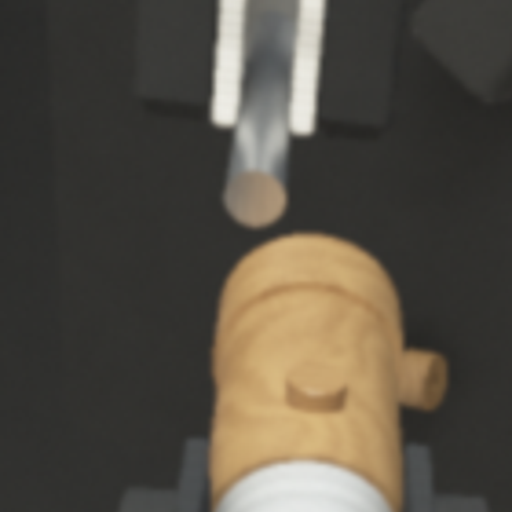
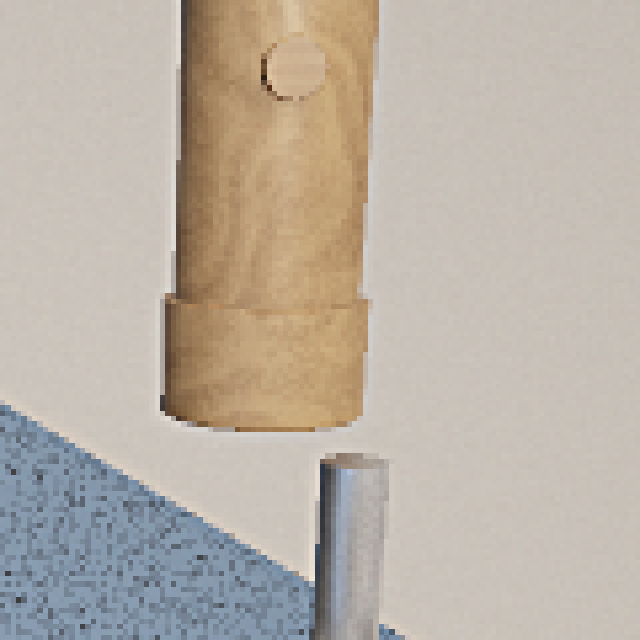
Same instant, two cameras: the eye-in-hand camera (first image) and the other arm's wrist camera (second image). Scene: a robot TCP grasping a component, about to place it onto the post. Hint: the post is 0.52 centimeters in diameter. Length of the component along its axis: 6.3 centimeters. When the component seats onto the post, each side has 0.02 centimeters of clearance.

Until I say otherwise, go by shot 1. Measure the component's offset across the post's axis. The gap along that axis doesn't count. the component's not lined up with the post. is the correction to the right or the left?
to the left
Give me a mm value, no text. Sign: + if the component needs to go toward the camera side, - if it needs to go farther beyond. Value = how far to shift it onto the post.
10.3
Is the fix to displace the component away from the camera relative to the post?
No
